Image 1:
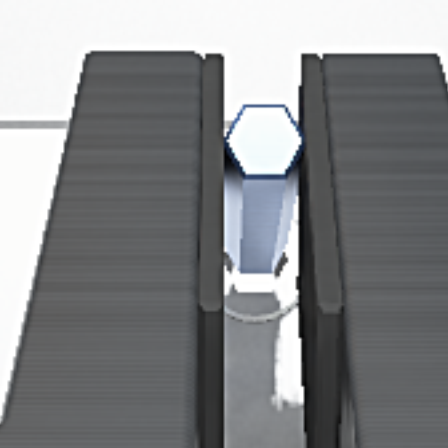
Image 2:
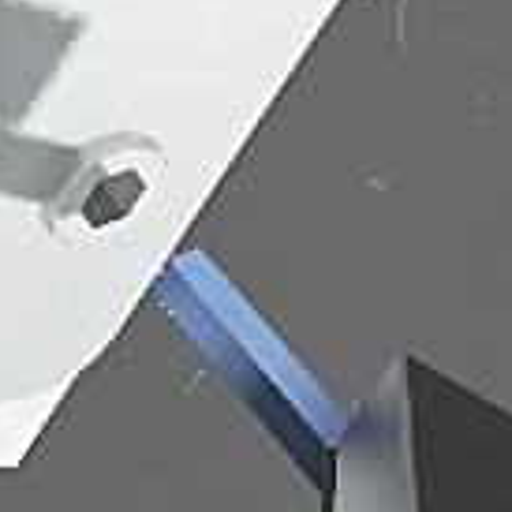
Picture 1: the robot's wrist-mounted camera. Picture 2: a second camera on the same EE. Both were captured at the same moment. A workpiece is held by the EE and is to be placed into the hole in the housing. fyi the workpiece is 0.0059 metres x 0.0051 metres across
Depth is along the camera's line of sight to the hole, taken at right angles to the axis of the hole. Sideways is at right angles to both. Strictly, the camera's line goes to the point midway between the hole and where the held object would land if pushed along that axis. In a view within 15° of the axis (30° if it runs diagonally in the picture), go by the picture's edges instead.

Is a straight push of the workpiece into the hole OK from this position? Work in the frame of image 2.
Yes. It's lined up and straight, so guide it straight in.
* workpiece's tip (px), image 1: [255, 244]
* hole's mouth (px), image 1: [254, 259]
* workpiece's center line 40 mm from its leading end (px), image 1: [263, 158]
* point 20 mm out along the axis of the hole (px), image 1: [258, 226]
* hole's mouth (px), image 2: [113, 198]
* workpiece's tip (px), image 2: [178, 273]
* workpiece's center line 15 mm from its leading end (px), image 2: [285, 398]
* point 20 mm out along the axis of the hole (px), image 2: [249, 360]
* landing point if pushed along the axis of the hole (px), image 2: [114, 197]
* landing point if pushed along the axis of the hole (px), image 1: [253, 259]
